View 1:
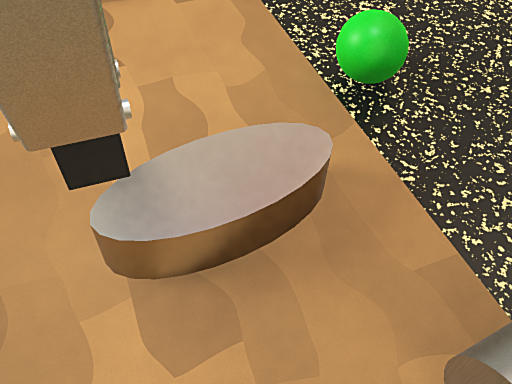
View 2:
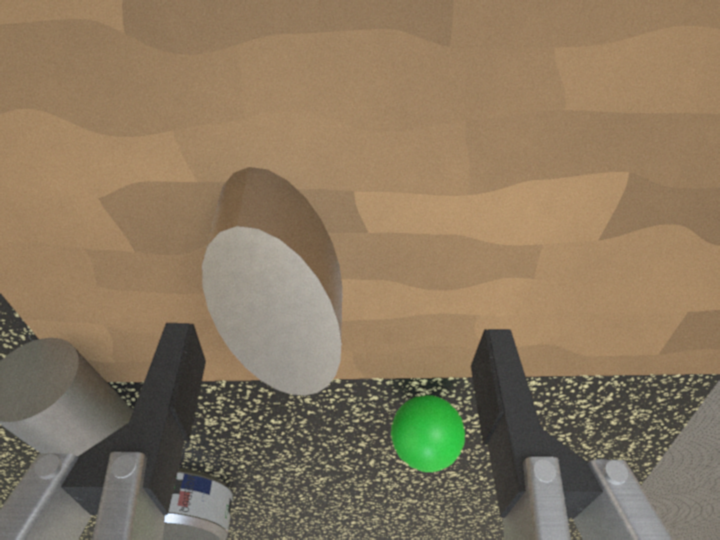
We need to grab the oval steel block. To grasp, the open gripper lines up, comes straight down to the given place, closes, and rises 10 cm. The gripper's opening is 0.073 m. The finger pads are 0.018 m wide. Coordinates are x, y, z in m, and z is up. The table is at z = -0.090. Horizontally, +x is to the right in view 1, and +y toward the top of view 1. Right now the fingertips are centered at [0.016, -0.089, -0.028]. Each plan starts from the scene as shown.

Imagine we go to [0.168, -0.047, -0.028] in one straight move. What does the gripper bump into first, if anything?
Nothing

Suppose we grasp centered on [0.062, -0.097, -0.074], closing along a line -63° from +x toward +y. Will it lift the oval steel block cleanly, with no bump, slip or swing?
Yes

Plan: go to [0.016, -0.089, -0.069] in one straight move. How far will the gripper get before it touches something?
About 0.035 m

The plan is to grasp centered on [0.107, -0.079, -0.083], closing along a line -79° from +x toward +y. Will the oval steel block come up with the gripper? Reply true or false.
false

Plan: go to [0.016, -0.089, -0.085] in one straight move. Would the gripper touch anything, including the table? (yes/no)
yes

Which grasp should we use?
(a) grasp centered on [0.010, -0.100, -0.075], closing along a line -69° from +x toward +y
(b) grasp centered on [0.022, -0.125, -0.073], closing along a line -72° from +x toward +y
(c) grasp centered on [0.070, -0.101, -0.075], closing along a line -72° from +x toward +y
(c)

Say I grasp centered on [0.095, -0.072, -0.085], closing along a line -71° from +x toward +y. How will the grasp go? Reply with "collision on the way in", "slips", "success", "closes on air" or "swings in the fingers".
slips

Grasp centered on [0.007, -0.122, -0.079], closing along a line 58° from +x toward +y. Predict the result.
A finger hits the oval steel block on the way in.

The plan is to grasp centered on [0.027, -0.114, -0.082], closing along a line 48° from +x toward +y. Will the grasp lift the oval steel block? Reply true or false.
false
